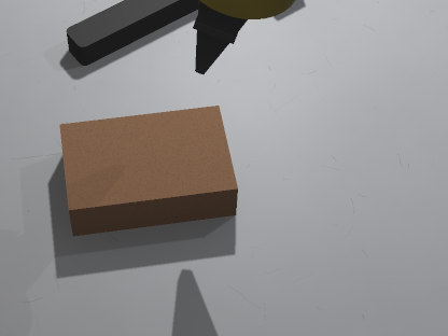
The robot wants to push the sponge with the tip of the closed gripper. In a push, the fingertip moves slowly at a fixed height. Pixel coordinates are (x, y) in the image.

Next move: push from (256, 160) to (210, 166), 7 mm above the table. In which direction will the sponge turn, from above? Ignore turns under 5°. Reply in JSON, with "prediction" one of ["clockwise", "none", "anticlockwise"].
{"prediction": "none"}
